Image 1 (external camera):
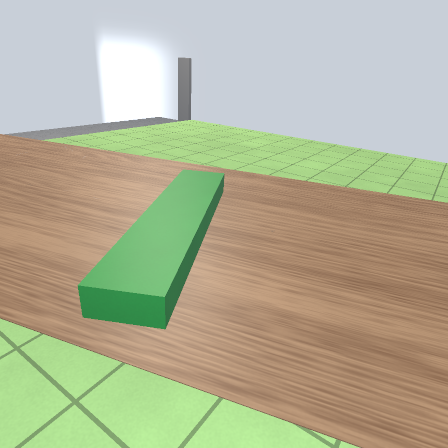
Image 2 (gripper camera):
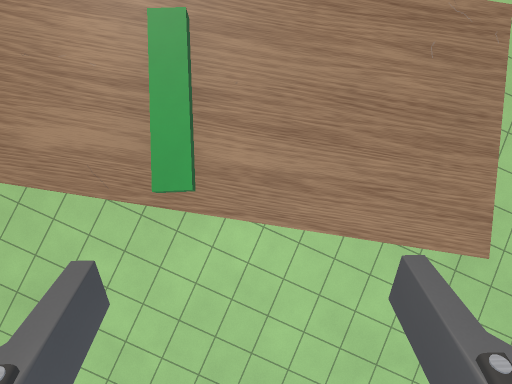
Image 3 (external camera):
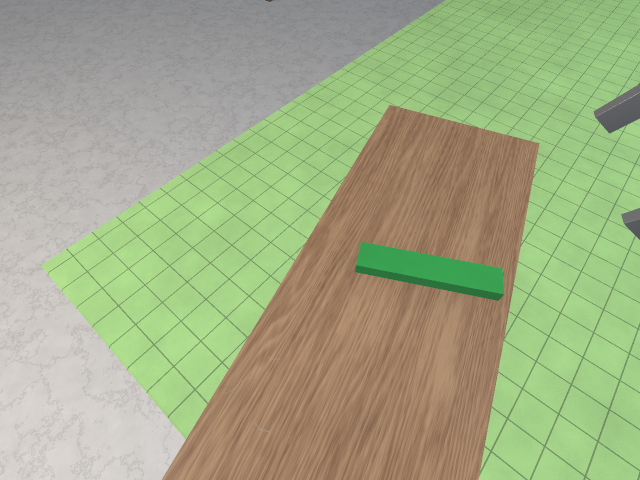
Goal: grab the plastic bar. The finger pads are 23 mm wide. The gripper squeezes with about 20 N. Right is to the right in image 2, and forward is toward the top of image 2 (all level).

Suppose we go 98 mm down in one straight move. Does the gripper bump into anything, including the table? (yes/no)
no
